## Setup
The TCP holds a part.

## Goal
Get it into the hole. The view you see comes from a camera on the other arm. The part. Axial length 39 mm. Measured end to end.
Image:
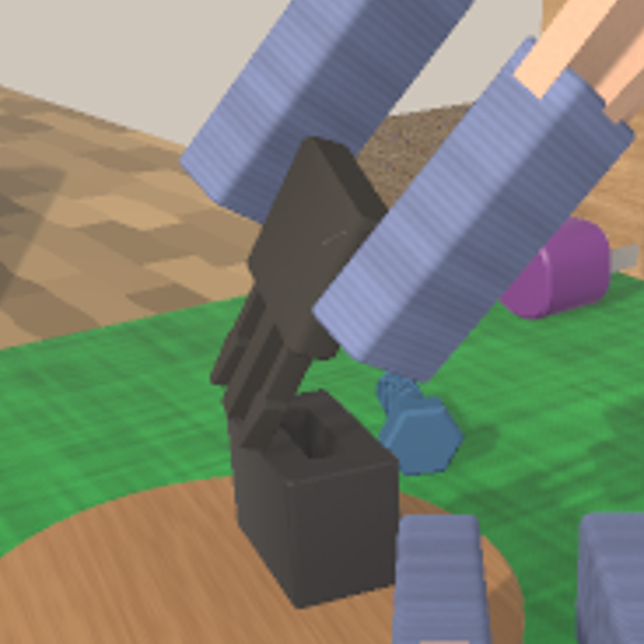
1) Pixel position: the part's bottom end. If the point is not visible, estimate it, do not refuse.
(236, 413)
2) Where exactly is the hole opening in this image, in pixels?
(308, 431)
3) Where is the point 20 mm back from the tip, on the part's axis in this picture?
(292, 300)
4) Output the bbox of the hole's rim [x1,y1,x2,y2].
[268, 405, 350, 460]
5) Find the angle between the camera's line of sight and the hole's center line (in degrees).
65
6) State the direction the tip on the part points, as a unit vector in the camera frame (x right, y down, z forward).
[-0.45, 0.70, 0.55]
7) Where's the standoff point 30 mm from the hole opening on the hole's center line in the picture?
(294, 228)
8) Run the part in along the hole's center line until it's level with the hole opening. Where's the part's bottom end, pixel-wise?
(239, 443)
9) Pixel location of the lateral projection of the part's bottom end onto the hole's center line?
(306, 402)
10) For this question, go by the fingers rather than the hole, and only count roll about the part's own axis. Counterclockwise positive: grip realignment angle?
+17°
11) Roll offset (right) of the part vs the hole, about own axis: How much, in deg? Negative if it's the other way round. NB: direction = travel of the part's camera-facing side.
+2
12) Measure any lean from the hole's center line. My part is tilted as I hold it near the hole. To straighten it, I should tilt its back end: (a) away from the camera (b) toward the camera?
a
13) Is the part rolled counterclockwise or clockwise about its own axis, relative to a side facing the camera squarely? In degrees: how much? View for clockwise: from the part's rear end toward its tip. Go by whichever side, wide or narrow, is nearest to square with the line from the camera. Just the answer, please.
33° counterclockwise
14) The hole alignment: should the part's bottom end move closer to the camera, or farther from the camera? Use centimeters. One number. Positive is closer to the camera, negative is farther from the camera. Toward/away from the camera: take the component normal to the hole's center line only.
-0.2
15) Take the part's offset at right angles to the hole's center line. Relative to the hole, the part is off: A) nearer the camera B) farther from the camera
A
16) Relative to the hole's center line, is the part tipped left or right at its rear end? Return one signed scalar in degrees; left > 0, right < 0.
-27
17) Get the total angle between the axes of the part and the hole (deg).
30
